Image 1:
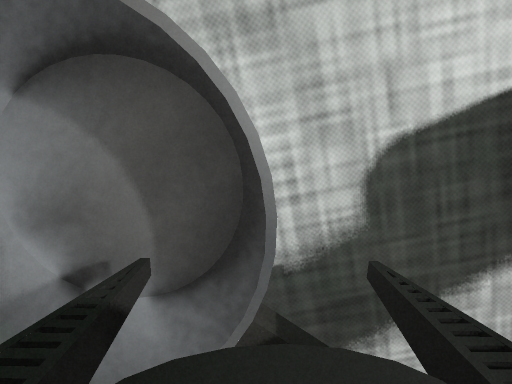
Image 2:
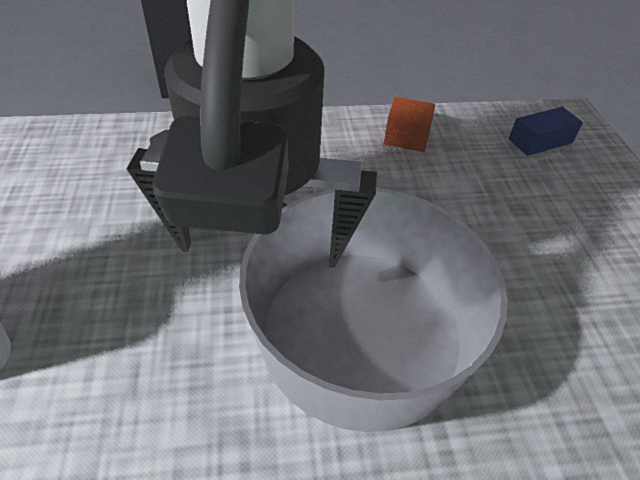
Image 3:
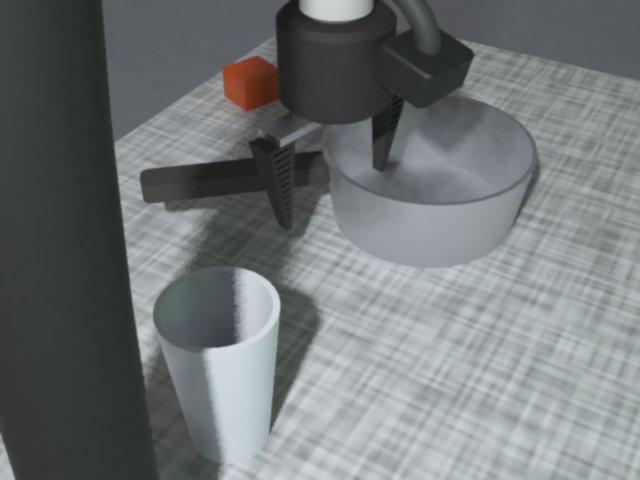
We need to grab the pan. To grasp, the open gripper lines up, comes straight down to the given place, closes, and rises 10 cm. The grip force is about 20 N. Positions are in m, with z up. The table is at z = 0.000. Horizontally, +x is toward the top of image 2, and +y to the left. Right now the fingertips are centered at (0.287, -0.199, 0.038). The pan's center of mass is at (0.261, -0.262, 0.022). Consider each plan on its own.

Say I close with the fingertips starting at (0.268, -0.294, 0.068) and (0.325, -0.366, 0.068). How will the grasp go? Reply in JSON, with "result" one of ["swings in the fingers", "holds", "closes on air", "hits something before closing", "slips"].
{"result": "closes on air"}

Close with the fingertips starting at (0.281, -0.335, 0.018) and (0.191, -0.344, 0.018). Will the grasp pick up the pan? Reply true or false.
false

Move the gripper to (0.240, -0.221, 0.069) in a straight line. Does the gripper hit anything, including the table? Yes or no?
No

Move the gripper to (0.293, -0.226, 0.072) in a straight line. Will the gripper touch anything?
No.
